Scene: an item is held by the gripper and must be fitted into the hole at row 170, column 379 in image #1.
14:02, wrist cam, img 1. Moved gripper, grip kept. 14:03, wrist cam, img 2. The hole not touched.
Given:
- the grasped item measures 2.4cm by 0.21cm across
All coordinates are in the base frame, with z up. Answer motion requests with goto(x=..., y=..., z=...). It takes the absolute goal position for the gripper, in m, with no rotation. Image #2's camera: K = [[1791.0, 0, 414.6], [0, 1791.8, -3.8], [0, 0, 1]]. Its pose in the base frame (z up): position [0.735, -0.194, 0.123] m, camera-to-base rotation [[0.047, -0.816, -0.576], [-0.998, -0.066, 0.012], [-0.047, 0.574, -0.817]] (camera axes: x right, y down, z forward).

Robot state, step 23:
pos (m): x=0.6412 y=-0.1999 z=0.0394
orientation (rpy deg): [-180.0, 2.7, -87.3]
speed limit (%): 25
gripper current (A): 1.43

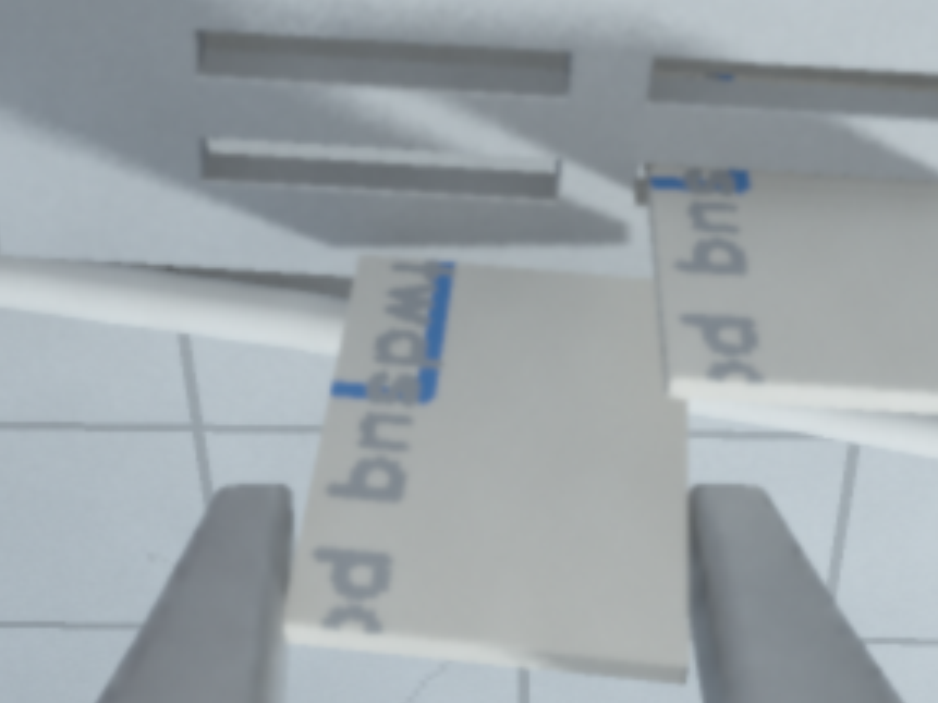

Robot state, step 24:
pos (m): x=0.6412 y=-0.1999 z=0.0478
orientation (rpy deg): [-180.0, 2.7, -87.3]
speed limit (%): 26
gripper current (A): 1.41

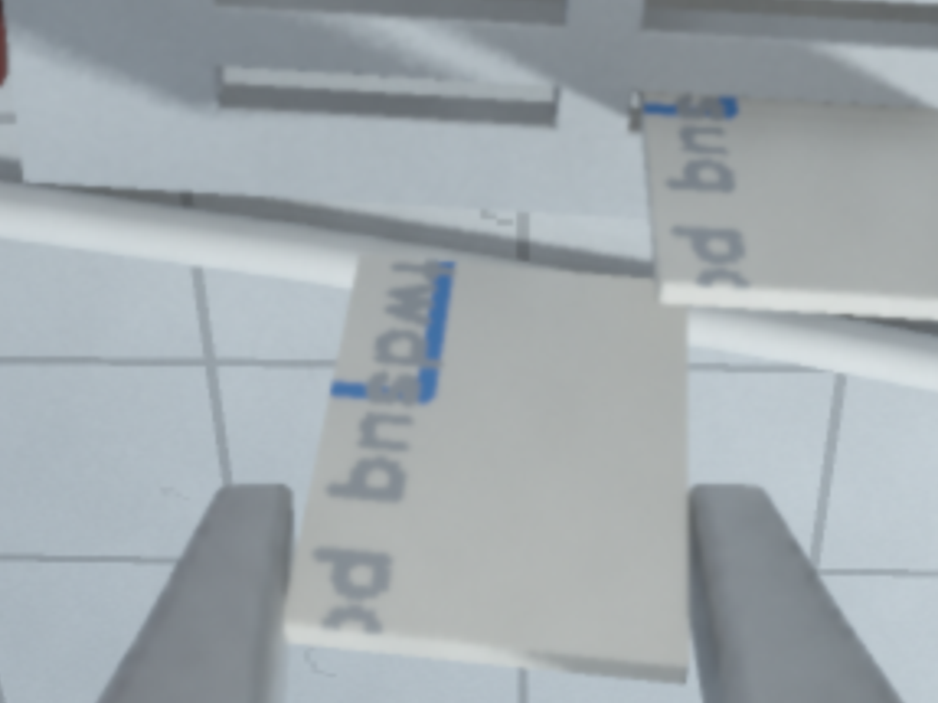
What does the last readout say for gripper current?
1.41 A
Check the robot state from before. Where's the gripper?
x=0.6412 y=-0.1999 z=0.0478
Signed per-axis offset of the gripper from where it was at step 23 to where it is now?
x=0.0000 y=0.0000 z=0.0084
